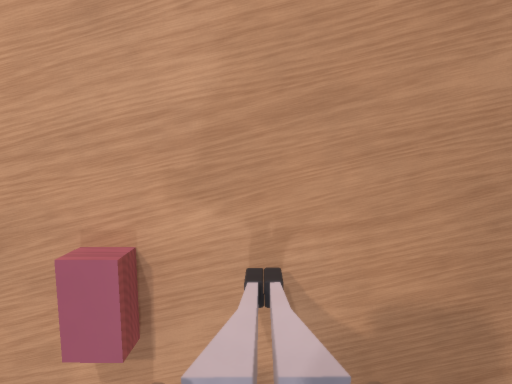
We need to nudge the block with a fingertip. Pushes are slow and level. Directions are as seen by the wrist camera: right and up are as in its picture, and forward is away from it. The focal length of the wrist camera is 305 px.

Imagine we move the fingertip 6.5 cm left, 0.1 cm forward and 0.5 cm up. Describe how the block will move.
It slides, and turns counterclockwise by about 25° (seen from above).
